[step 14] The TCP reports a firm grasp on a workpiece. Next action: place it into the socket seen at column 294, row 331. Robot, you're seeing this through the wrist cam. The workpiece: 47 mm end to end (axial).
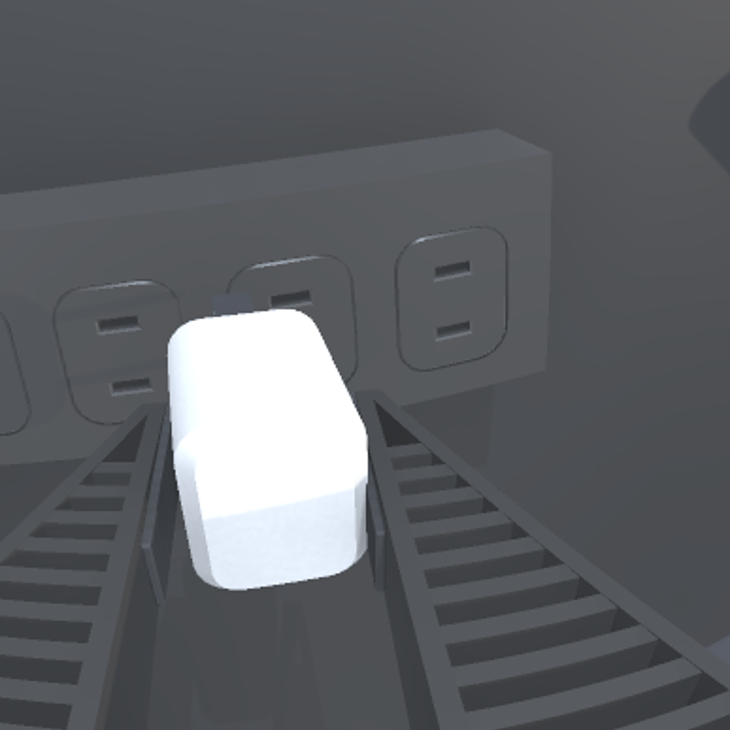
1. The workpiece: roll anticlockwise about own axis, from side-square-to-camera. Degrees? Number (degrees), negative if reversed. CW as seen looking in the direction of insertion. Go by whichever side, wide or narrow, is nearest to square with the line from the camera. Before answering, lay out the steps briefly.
Across its tip, its midline runs from [214, 333] to [252, 328]
Square to the camera, that would run from [215, 335] to [252, 327]
So it's rolled about 6° clockwise
Answer: -6
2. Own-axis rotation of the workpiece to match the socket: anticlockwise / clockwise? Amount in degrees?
anticlockwise, 2°
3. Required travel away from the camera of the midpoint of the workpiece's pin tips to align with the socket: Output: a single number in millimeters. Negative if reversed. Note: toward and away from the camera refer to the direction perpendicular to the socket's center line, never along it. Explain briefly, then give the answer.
Tip at [233, 331], socket at [294, 331]
Gap along the axis ≈ 6.3 mm
Pushed straight in, it lands at [229, 314]
Its miss has a component of 36.4 px nearer to the camera
Scale that way ≈ 4.99 px/mm
Offset = 36.4 / 4.99 = 7.3 mm
Answer: +7.3
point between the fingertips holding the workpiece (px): [263, 427]
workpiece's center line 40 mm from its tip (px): [270, 479]
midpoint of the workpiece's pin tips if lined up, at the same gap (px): [301, 348]
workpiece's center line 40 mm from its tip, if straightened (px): [273, 478]
